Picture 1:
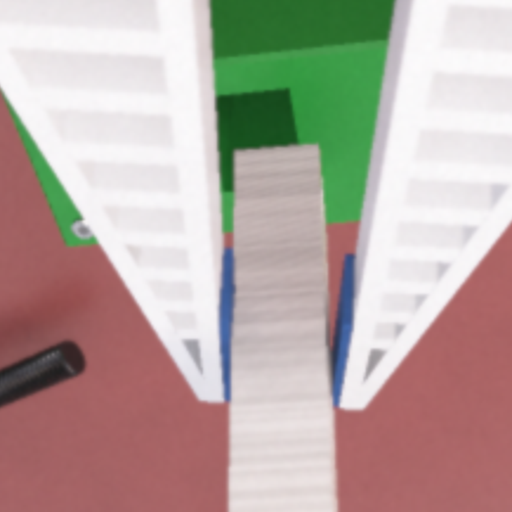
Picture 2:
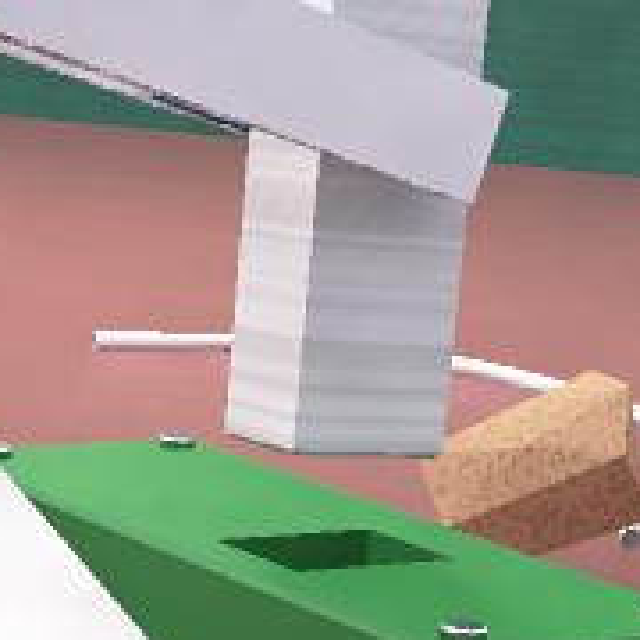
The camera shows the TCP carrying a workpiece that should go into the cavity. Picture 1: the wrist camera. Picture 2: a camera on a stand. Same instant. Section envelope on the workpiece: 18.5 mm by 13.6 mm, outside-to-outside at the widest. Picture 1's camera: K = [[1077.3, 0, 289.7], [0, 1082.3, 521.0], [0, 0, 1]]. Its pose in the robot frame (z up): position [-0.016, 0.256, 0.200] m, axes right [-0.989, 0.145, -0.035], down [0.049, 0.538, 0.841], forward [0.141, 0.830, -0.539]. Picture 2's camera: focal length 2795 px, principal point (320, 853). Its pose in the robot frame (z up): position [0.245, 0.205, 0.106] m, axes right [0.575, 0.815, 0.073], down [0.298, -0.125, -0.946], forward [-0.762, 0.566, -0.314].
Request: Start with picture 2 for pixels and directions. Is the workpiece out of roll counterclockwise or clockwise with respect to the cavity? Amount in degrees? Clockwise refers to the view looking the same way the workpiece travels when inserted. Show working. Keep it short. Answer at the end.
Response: Across its tip, its midline runs from (262, 446) to (400, 449)
Matched to the cavity, that would run from (264, 447) to (397, 449)
So it's rolled about 3° clockwise
So: 3° clockwise
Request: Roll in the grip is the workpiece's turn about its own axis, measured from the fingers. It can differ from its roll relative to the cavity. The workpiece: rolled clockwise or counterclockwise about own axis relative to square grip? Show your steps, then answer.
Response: Across its tip, its midline runs from (262, 446) to (400, 449)
Square in the fingers, that would run from (257, 445) to (405, 451)
So it's rolled about 7° counterclockwise
So: counterclockwise
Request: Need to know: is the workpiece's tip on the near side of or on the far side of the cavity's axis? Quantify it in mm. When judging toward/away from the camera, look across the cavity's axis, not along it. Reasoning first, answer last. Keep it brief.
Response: Picture 2: tip at (332, 448), cavity at (334, 549)
Picture 1: tip at (282, 188), cavity at (254, 142)
Let g be the gap along the axis, d the offset away from picture 2's camera, and s the offset to the right in picture 2
s ≈ -1.1 mm
In picture 2 it looks 10.6 mm out along the axis: 0.98 g + 0.21 d = 10.6
In picture 1 it looks 5.3 mm across the axis (right is positive): 0.92 d - 0.38 s = 5.3
Solving: g = 9.7 mm, d = 5.3 mm
So: 5.3 mm to the far side
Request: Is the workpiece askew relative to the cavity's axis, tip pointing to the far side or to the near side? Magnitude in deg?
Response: 4° to the near side
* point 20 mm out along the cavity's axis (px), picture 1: (248, 222)
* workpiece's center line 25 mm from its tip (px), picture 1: (283, 301)
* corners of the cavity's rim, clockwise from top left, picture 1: (199, 97), (289, 87), (305, 184), (223, 192)
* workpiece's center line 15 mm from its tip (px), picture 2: (345, 304)
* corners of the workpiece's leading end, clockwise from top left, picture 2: (231, 438), (368, 441), (433, 458), (293, 455)
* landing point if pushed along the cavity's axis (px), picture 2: (325, 538)
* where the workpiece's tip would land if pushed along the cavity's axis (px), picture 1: (284, 150)
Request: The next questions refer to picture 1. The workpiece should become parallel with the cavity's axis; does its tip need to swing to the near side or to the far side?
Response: far side
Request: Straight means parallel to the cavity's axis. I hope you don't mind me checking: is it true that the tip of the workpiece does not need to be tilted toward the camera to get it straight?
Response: Yes
